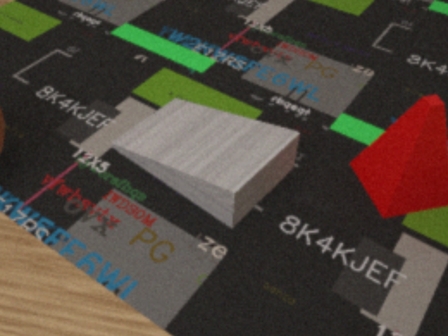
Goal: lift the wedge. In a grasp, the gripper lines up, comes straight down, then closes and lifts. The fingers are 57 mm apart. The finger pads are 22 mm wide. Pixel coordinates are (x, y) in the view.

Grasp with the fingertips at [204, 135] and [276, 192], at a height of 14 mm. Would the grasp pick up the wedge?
No.
